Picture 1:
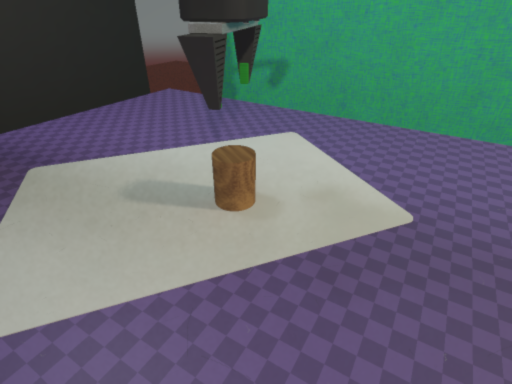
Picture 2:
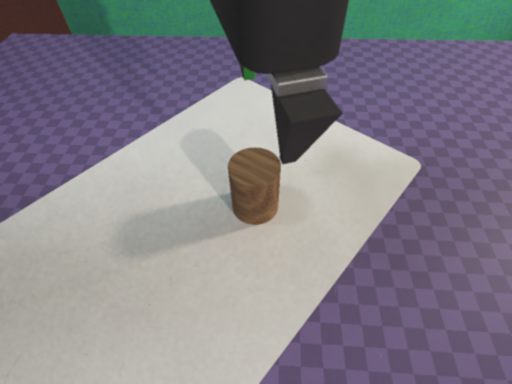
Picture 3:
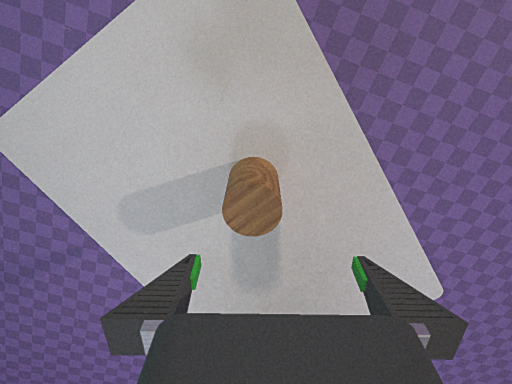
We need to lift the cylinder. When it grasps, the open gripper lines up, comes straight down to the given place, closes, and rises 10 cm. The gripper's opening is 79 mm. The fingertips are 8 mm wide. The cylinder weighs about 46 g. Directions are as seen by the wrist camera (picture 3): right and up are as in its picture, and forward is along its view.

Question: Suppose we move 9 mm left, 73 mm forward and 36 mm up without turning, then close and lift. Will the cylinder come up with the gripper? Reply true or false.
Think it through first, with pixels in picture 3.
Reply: Open fingertips: [206, 191] and [309, 192]
Their height above the table: 31 mm
Way in: clear.
The fingers overlap it by 22 mm from their tips.
Width at the pads: 42 mm
Once gripped, the pads press on it about 5° from head-on.
Weight: about 46 g
Center of mass: [252, 194], 5 mm horizontally from the middle of where it's gripped
The pads can hold that.
Answer: true
